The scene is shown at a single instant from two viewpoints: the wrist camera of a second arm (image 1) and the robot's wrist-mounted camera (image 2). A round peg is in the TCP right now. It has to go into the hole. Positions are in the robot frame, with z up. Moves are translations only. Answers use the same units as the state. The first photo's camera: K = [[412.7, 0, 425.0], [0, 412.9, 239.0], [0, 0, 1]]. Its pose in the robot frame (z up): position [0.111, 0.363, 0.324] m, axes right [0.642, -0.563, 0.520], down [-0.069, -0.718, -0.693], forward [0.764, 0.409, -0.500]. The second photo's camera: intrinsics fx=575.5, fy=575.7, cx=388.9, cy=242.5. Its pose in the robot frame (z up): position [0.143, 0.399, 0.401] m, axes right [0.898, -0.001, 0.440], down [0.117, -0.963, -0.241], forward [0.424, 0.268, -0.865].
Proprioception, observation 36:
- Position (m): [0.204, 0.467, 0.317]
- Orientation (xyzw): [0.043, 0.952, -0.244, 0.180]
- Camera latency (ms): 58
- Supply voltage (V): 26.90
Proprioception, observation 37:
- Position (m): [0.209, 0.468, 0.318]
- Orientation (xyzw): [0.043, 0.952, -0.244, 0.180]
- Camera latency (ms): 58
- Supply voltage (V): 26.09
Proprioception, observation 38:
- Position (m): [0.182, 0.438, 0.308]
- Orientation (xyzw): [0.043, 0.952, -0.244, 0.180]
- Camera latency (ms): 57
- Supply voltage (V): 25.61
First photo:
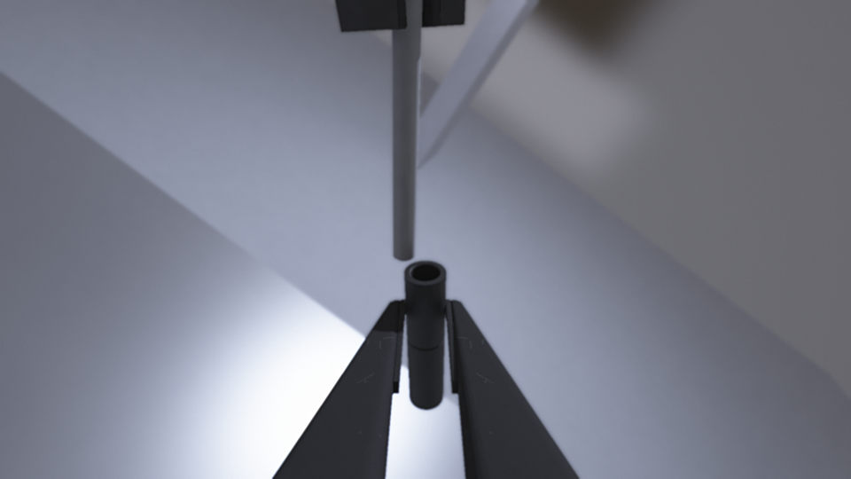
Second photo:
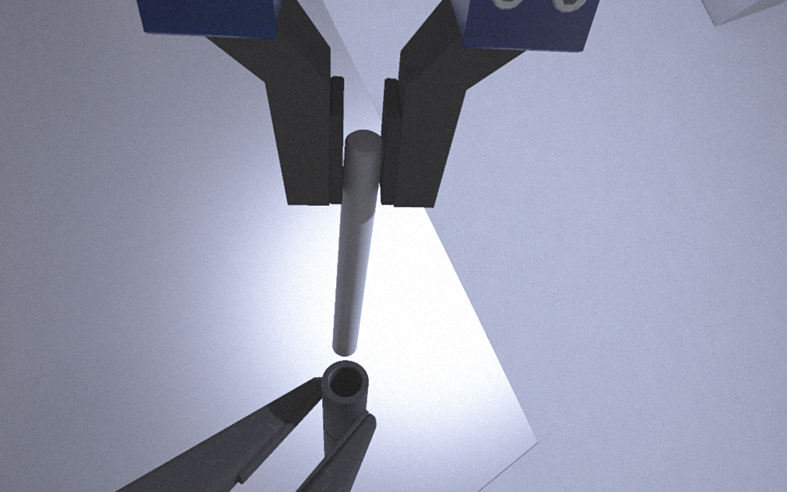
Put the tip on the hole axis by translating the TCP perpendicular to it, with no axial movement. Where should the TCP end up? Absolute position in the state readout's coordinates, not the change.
[0.181, 0.429, 0.312]
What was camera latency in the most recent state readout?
57 ms
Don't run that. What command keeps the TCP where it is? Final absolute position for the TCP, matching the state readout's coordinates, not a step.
[0.182, 0.438, 0.308]
